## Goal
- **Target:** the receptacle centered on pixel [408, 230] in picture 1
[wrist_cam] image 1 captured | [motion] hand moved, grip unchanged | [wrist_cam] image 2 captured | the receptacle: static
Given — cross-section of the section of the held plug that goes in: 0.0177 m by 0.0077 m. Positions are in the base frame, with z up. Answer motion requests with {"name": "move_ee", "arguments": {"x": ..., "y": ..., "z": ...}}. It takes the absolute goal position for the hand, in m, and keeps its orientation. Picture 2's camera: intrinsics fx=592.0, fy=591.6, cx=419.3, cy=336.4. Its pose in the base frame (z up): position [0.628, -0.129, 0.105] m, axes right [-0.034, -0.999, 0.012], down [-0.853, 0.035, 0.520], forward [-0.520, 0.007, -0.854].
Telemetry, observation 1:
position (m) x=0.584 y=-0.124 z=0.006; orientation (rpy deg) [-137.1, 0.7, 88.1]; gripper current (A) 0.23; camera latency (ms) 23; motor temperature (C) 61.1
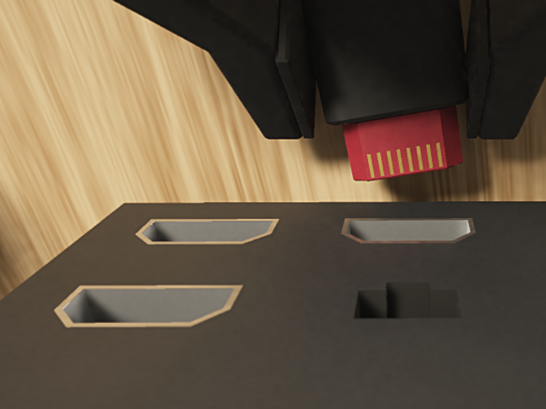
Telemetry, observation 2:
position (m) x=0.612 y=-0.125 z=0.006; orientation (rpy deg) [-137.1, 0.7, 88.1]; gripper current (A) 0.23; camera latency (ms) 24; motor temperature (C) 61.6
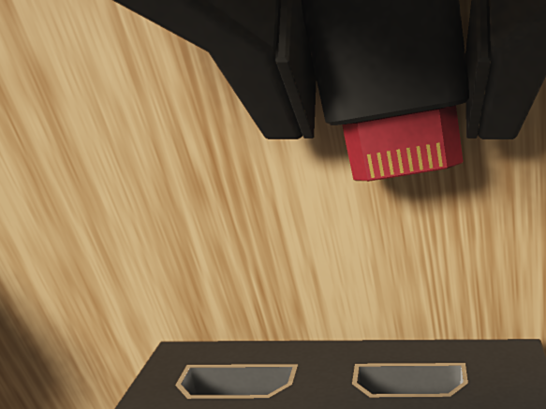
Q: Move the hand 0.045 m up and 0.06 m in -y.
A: {"name": "move_ee", "arguments": {"x": 0.612, "y": -0.185, "z": 0.051}}
